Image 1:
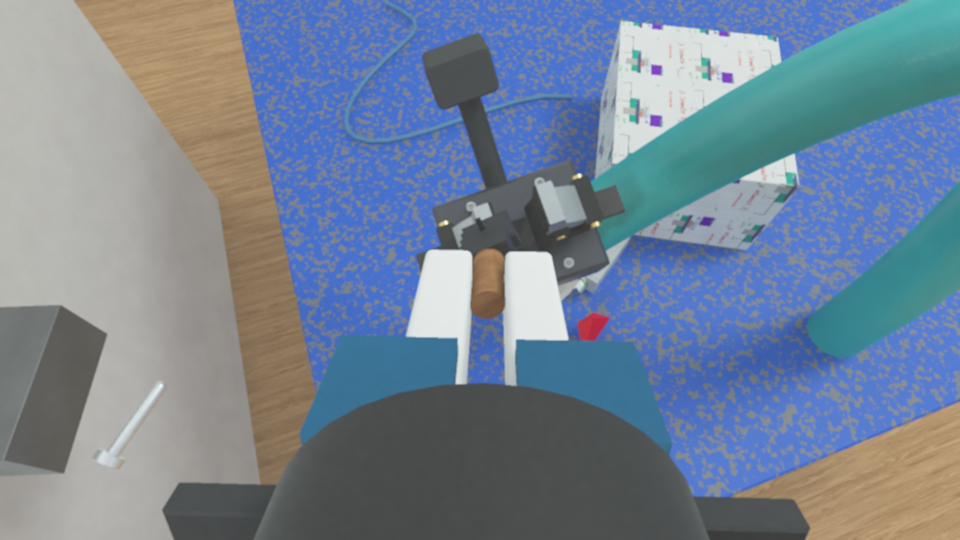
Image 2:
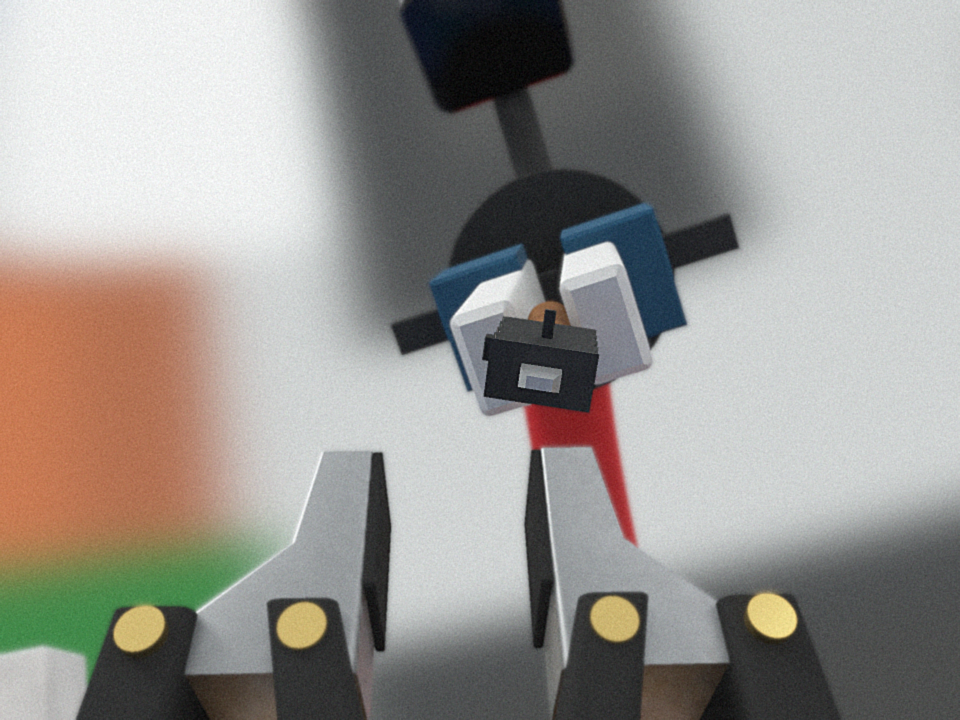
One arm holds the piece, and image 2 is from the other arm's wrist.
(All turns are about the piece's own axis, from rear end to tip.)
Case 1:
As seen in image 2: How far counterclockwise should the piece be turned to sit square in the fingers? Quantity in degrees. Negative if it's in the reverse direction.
26
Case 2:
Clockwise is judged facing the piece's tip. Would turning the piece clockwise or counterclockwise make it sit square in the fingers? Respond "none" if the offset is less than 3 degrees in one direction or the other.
counterclockwise
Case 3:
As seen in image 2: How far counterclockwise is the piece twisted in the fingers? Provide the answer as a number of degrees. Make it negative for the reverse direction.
-26
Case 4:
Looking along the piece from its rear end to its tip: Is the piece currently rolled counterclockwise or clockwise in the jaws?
counterclockwise
